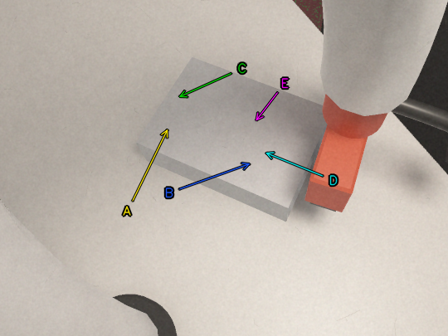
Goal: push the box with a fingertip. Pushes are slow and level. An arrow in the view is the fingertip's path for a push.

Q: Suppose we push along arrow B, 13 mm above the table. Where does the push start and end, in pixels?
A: From (179, 189) to (249, 164)

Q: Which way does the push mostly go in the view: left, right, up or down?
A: right

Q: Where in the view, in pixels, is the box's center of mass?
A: (236, 135)

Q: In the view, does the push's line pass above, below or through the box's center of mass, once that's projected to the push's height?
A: Below it

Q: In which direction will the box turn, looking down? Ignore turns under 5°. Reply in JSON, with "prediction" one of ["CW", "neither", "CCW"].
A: {"prediction": "CCW"}
